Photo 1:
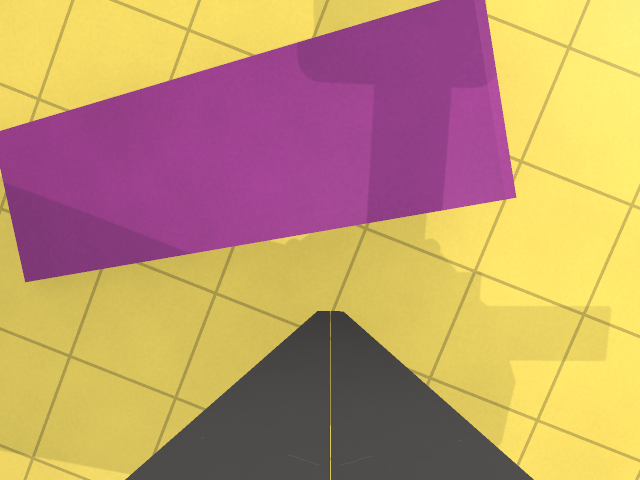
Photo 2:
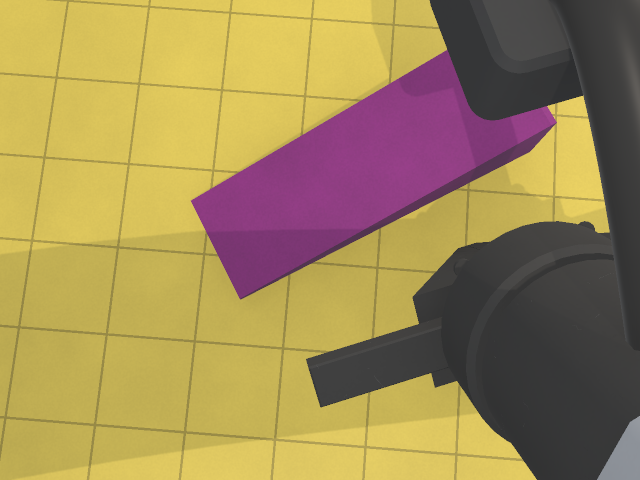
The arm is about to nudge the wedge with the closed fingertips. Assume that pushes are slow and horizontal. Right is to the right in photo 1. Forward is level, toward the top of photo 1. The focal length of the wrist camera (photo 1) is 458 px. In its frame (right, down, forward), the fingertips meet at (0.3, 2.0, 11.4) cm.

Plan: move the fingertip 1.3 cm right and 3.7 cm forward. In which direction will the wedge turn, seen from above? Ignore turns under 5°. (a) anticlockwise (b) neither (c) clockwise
a
